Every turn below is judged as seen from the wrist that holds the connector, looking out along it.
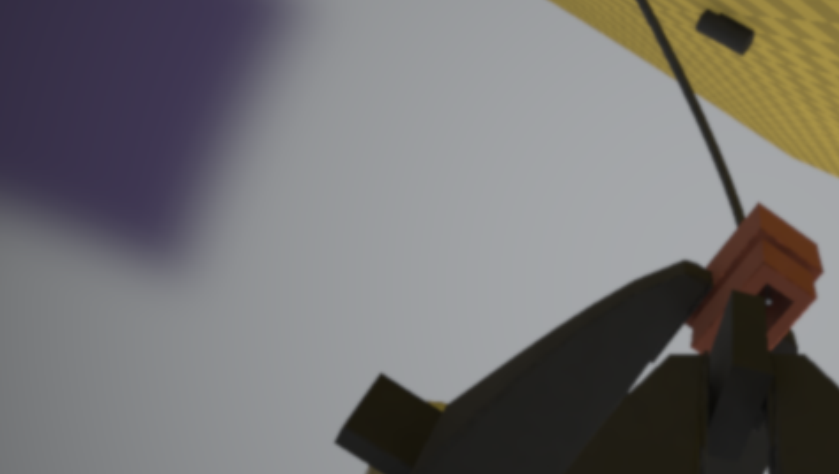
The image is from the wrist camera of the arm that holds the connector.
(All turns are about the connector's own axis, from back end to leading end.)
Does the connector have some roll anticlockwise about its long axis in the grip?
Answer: no
